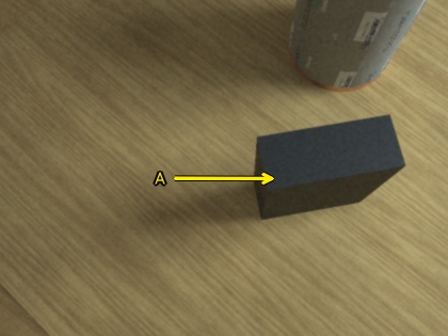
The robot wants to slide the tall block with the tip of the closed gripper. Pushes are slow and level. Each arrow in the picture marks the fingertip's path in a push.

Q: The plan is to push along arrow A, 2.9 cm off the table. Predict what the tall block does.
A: It slides along with almost no turn.
